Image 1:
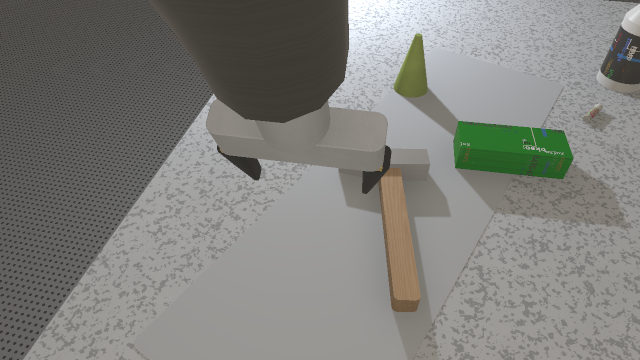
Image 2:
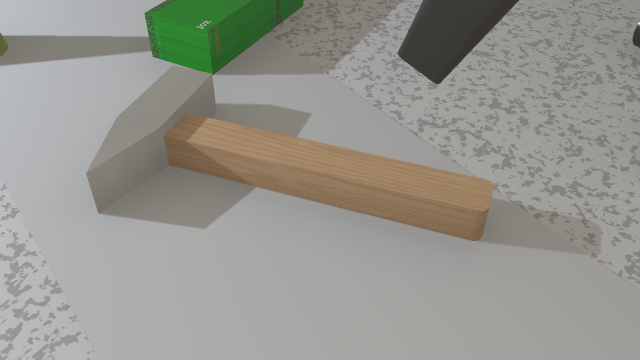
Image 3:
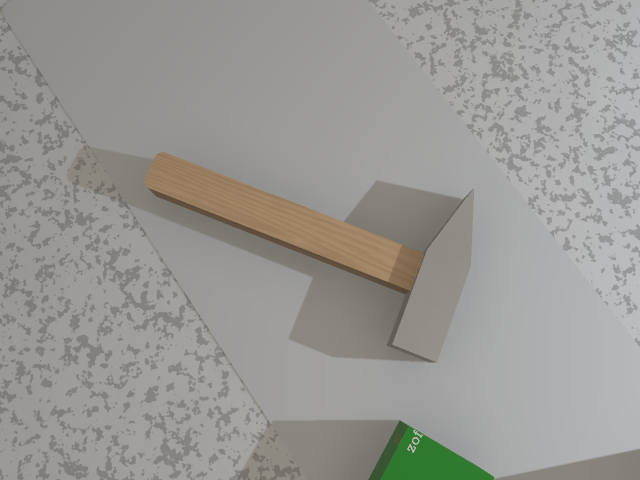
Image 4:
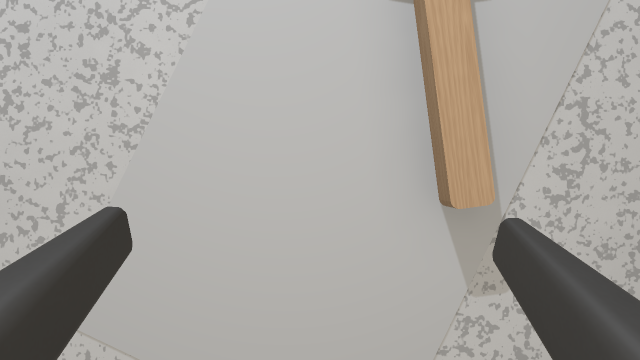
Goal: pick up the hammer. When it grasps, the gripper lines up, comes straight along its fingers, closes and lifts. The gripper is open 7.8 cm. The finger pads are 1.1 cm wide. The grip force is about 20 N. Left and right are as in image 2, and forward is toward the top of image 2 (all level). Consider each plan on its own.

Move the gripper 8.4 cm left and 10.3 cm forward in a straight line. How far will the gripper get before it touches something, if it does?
All the way

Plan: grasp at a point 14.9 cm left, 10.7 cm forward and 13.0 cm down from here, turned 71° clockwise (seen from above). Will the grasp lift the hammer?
No.
